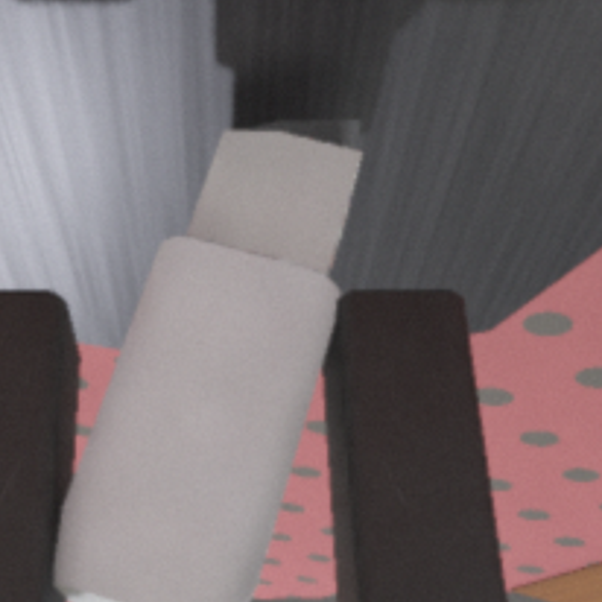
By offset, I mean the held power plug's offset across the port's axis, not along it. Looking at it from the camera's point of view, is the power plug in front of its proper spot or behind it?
front
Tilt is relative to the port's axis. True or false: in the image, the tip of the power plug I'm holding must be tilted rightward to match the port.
False
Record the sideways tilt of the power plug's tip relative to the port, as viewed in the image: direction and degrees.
Right, 18°
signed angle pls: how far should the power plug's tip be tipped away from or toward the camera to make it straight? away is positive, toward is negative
+3°
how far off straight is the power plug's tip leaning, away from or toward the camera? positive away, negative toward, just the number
-3°
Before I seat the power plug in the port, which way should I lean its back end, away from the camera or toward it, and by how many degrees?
Toward the camera, by 3 degrees.
